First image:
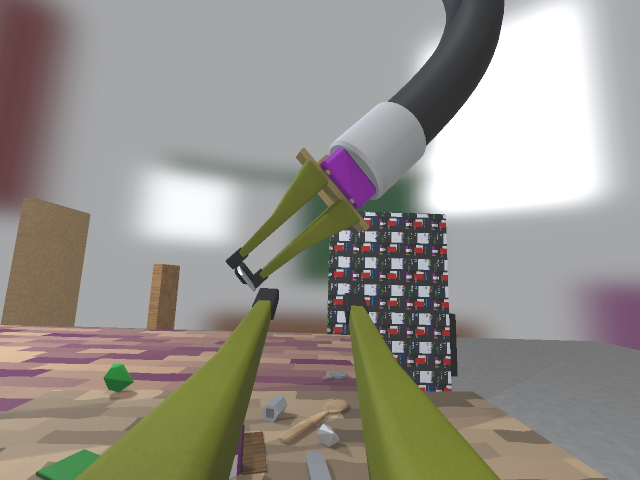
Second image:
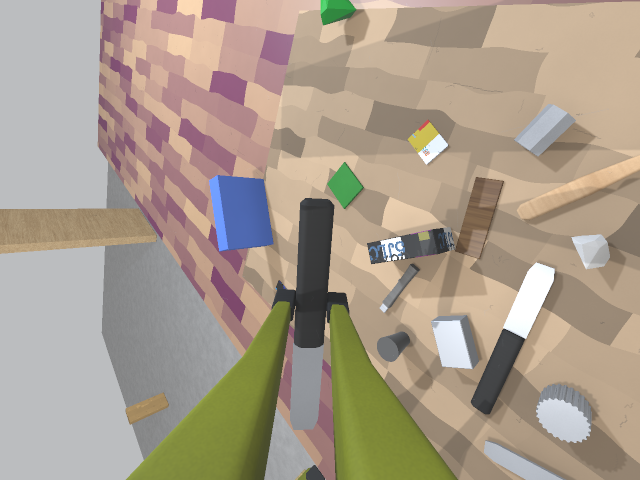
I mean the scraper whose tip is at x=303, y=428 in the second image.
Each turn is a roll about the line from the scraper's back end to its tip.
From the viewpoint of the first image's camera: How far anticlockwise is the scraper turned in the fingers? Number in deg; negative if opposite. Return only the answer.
-5
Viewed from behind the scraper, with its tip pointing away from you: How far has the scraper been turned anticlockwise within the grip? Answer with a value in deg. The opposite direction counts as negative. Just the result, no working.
5
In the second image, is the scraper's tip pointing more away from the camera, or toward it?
away
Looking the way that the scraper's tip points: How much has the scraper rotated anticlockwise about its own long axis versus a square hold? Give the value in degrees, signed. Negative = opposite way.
5
